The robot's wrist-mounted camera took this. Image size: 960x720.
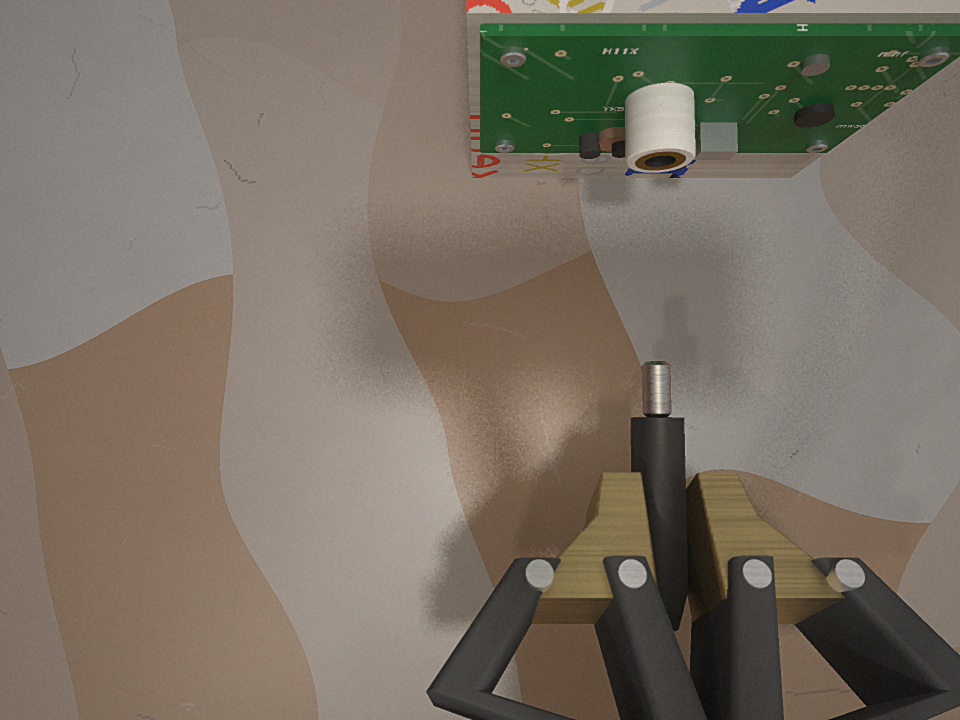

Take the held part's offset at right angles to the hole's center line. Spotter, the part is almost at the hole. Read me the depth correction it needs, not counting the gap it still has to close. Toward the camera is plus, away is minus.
+7.9 mm

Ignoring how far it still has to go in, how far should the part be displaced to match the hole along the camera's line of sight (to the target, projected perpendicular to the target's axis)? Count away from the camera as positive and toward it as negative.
-7.9 mm

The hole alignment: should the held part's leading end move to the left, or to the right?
right

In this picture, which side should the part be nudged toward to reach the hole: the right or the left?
It should be nudged toward the right.
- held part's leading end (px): (655, 361)
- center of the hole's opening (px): (660, 161)
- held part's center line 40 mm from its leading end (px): (660, 568)
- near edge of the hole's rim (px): (660, 155)
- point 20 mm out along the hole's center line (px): (662, 265)
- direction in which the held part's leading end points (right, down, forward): [0.00, -1.00, 0.07]
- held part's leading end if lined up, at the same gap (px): (664, 358)
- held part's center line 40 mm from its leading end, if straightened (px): (660, 568)
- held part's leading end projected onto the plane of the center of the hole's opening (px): (652, 176)
